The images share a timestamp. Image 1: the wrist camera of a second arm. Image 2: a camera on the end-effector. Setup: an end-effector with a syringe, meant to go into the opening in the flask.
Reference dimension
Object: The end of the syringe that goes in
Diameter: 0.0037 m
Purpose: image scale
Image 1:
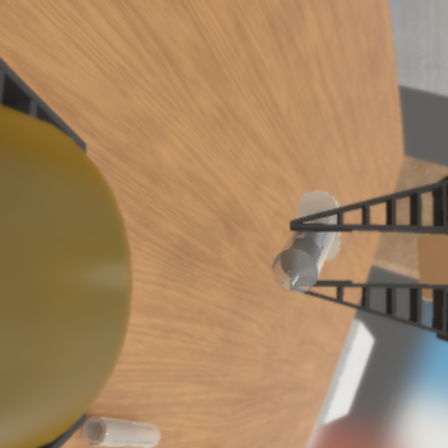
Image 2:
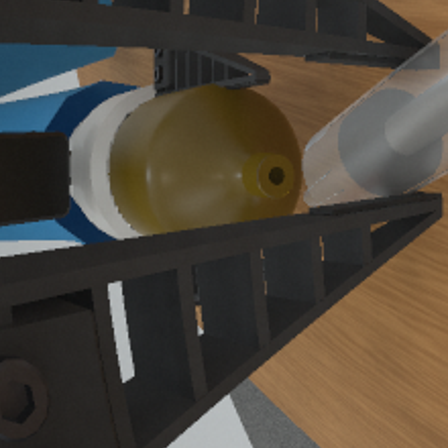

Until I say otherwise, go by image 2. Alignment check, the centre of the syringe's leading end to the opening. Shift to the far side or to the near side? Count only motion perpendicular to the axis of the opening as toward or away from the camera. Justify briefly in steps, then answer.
Image 2: tip at (311, 198), opening at (276, 175)
Image 1: tip at (287, 284), opening at (105, 282)
Let g be the gap along the axis, d the offset away from image 2's camera, and s the offset downward in image 2
s ≈ 3.7 mm
In image 2 it looks 5.8 mm out along the axis: 0.45 g + 0.89 d - 0.02 s = 5.8
In image 1 it looks 51.9 mm out along the axis: 0.55 g - 0.83 d + 0.12 s = 51.9
Solving: g = 58.7 mm, d = -23.1 mm
=> far side
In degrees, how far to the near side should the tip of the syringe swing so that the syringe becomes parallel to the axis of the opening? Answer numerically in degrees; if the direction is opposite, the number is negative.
2
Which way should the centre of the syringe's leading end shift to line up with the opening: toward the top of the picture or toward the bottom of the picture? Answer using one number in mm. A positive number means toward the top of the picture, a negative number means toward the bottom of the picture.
3.7
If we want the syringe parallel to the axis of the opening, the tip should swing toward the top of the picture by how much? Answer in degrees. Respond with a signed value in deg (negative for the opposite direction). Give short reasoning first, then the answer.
Tip at (311, 198)
30 mm back along its center line: (418, 124)
If it were straight, that would be at (427, 210)
The difference has a component of 85.7 px toward the top of the picture
At about 7.88 px/mm, that's 85.7 / 7.88 = 10.9 mm
Its back end leans asin(10.9 / 30) = 21° that way, so its tip points toward the bottom of the picture
=> 21
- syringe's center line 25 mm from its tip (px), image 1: (302, 257)
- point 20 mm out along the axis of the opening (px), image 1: (151, 282)
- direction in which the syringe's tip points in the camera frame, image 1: [-0.31, 0.41, -0.86]
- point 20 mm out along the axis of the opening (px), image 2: (316, 178)
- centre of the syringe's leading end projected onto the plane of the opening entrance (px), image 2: (189, 184)
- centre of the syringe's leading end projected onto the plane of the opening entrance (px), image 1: (213, 285)
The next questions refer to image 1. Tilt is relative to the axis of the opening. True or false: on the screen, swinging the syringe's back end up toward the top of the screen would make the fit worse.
True
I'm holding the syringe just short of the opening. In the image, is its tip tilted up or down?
Down
